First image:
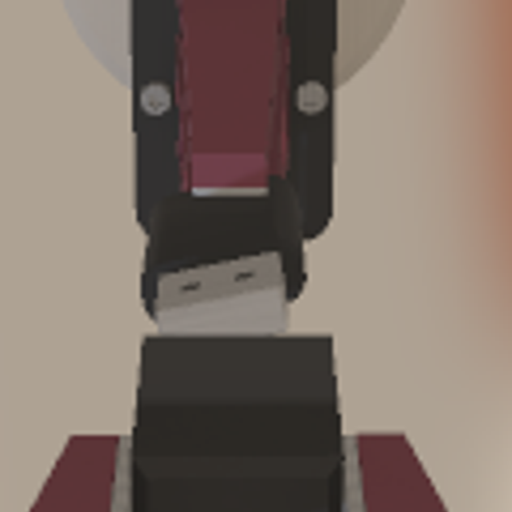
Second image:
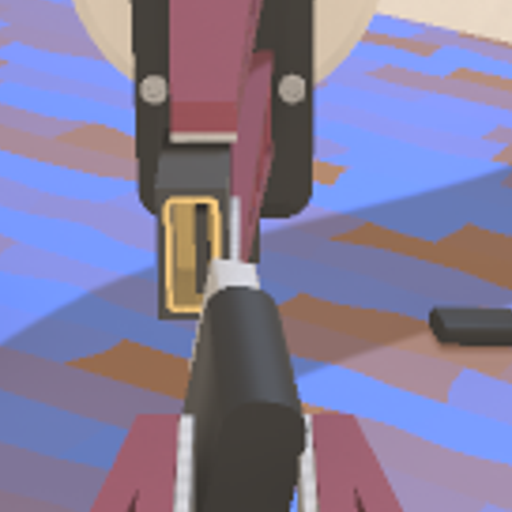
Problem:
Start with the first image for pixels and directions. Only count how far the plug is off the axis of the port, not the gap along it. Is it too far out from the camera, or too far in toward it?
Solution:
Too far out from the camera, 3.7 mm.
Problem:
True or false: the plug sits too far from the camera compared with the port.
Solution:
True
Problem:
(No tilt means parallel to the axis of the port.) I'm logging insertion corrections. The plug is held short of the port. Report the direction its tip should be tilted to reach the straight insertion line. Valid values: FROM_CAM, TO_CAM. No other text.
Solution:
FROM_CAM
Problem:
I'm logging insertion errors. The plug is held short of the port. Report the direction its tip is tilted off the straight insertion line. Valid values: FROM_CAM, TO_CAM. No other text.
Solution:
TO_CAM
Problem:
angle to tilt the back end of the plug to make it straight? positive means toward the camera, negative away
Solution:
+5°
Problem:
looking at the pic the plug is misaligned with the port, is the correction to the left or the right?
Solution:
to the right
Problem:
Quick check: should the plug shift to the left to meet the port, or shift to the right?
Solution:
It should shift to the right.
